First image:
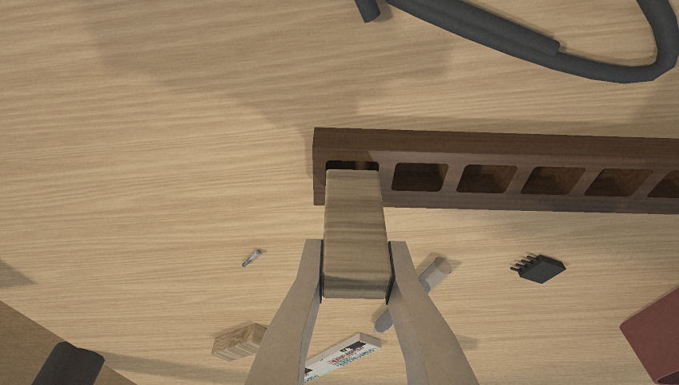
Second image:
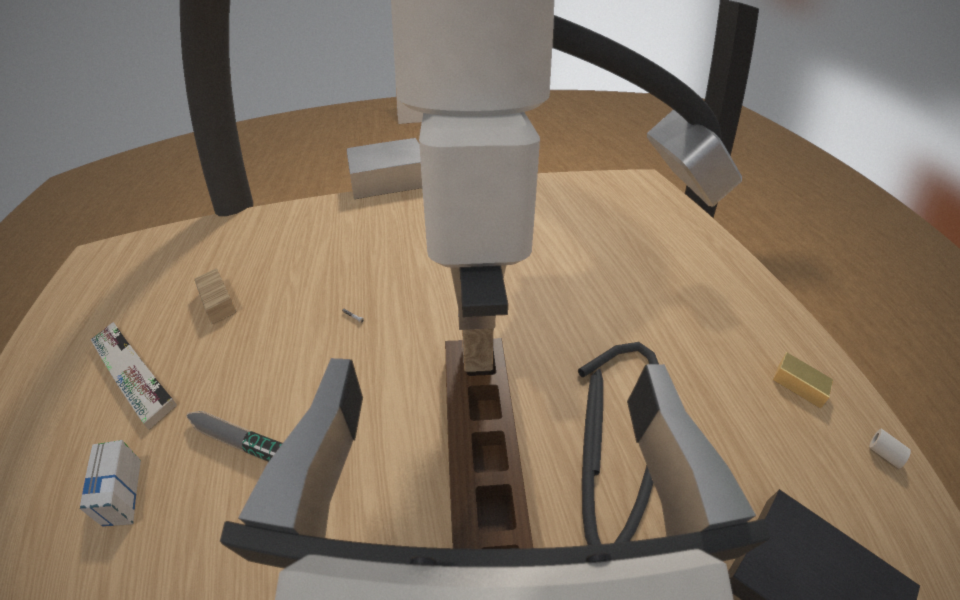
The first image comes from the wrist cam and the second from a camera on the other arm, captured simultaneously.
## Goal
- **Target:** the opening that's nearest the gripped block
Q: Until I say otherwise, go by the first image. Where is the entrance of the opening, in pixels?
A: (351, 175)
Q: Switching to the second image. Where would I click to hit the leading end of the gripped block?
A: (477, 357)
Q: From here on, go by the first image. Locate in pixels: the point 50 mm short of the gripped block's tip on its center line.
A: (355, 274)
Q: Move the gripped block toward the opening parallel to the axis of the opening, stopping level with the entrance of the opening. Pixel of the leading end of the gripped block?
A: (351, 178)
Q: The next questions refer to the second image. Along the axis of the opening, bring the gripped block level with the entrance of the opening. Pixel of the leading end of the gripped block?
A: (477, 360)
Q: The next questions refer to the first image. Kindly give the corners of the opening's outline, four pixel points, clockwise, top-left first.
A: (325, 160), (379, 161), (375, 190), (325, 188)
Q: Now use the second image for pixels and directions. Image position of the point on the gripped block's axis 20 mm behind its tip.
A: (477, 333)
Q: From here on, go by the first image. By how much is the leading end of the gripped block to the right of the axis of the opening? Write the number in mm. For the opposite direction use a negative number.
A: -0.2
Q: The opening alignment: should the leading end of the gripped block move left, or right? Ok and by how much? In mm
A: right, 0.2 mm
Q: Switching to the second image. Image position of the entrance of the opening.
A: (480, 360)
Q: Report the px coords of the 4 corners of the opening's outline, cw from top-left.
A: (464, 346), (492, 344), (496, 374), (466, 376)
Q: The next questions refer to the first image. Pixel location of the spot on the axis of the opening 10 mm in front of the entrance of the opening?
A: (352, 190)
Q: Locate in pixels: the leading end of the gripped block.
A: (351, 182)
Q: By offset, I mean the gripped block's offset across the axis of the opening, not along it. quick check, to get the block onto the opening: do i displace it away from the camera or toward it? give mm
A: toward the camera, 1.9 mm
